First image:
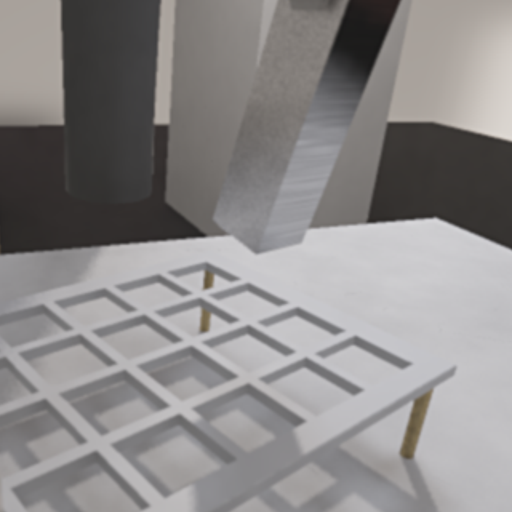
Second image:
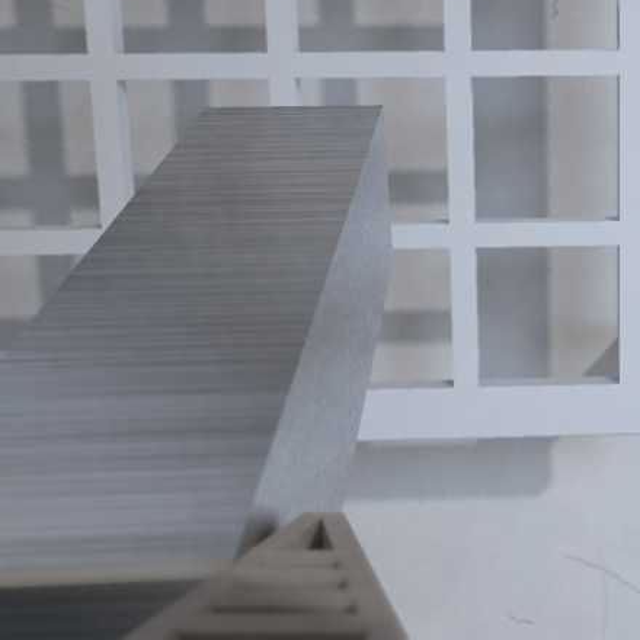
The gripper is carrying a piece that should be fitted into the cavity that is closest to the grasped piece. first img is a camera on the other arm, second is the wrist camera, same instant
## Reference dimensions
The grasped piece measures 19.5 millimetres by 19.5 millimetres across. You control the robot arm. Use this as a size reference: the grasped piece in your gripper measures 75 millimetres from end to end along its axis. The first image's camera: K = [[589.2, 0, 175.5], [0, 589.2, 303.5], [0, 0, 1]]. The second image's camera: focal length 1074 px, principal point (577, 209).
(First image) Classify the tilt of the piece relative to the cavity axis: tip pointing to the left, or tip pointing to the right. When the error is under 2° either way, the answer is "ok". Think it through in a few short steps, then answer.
Tip at (256, 233)
50 mm back along its center line: (316, 63)
If it were straight, that would be at (278, 52)
The difference has a component of 38.5 px to the right
At about 3.96 px/mm, that's 38.5 / 3.96 = 9.7 mm
Its tail end leans asin(9.7 / 50) = 11° that way, so its tip points to the left
Final answer: Left
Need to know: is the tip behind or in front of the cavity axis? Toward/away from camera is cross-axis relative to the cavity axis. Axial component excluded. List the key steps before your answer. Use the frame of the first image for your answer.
Tip at (256, 233), cavity at (248, 346)
Gap along the axis ≈ 39.8 mm
Pushed straight in, it lands at (242, 348)
Its miss has a component of 2.3 px toward the viewer
Scale that way ≈ 1.5 px/mm
Offset = 2.3 / 1.5 = 1.5 mm
Final answer: In front
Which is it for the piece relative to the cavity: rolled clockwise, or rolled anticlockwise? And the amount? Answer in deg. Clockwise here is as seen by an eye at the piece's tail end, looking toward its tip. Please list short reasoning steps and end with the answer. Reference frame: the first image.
Across its tip, its midline runs from (236, 218) to (277, 249)
Matched to the cavity, that would run from (236, 218) to (277, 249)
So it's rolled about 0°
Final answer: 0°
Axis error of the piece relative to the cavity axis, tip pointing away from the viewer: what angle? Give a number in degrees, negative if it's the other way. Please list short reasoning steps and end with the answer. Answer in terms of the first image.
If it were straight, the piece would be seen about 71° from end-on
It's seen about 63° from end-on
Its tail end leans 71 - 63 = 8° toward the viewer, so its tip points away from the viewer
Final answer: 8
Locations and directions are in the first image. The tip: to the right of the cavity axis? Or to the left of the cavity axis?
Left
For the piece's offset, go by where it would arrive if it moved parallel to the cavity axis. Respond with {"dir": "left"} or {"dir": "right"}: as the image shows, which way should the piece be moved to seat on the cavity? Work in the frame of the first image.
{"dir": "right"}
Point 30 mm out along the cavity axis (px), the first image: (259, 262)
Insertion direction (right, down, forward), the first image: [-0.05, 0.90, 0.44]
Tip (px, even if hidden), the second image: (304, 185)
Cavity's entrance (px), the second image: (373, 151)
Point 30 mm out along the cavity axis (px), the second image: (339, 177)
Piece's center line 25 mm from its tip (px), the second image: (260, 283)
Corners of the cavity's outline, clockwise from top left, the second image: (294, 78), (445, 76), (449, 223), (301, 226)
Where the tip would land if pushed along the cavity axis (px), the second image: (357, 149)
